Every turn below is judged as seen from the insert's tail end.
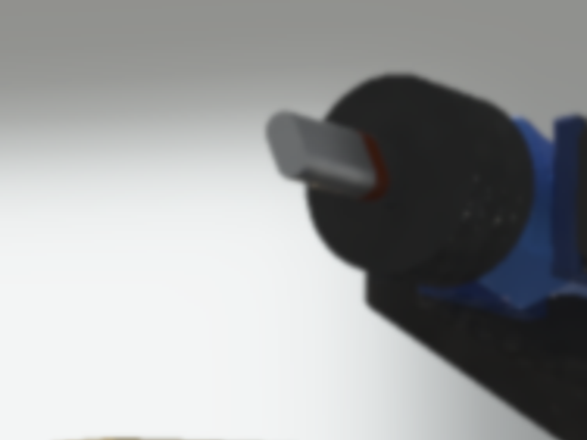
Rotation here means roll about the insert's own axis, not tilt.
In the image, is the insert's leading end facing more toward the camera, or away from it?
Toward

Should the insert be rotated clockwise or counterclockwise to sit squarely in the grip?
Counterclockwise
